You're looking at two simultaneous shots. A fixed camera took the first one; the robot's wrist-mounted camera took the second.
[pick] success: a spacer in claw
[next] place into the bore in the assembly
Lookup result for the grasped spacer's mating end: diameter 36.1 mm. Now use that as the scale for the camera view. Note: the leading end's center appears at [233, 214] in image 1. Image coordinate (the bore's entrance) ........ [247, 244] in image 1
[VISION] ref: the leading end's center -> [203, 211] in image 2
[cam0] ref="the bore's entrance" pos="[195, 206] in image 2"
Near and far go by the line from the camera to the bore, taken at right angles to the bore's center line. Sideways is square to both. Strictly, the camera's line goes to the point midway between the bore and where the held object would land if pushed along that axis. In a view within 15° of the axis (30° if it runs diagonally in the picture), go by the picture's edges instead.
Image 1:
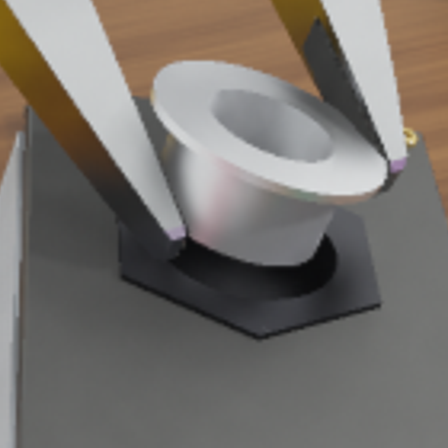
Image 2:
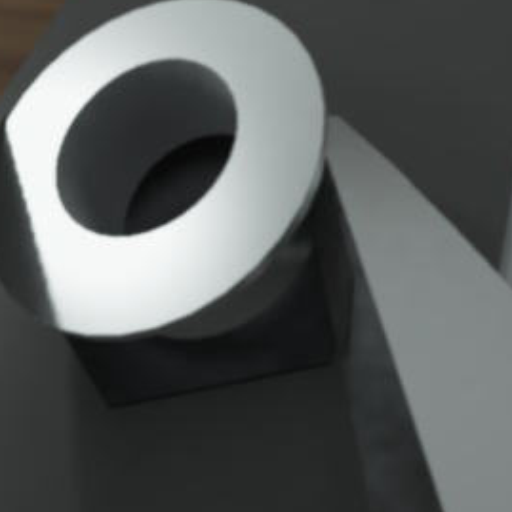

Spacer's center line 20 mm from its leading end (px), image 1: [270, 127]
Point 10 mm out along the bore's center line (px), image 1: [256, 202]
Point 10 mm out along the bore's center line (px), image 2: [182, 173]
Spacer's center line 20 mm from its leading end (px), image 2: [145, 143]
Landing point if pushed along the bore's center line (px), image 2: [209, 227]
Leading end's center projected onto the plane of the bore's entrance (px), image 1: [229, 234]
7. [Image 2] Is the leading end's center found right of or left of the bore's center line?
Right
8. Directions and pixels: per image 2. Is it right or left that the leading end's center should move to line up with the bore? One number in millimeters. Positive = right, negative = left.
-0.8
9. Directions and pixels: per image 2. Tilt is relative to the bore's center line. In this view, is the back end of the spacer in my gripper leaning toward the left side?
Yes
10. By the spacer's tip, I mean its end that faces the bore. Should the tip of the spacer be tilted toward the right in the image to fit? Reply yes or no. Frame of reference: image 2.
no
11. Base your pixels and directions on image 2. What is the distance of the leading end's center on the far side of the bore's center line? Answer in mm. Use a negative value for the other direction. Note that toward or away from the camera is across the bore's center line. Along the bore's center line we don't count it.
-4.3
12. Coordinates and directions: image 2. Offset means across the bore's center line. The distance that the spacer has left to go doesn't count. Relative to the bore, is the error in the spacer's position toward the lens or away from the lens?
Toward the lens
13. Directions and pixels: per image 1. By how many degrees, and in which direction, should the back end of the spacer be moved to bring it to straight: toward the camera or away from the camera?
7°, toward the camera
